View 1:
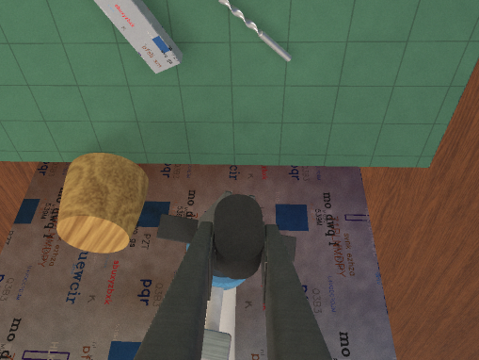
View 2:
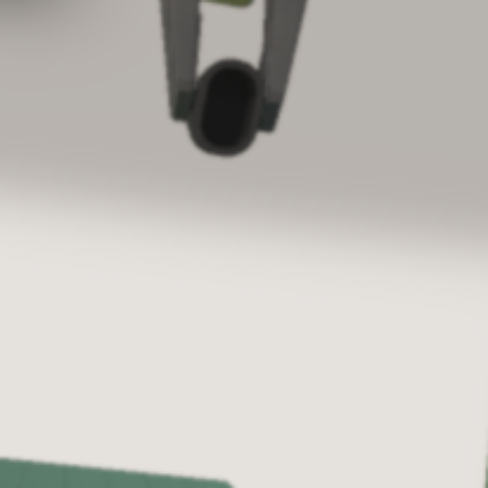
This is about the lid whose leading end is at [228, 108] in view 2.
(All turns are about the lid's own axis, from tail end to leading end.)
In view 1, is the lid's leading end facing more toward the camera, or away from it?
away

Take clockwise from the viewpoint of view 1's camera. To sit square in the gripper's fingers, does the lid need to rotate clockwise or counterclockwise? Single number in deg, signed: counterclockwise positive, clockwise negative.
-4

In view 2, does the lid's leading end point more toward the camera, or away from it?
toward
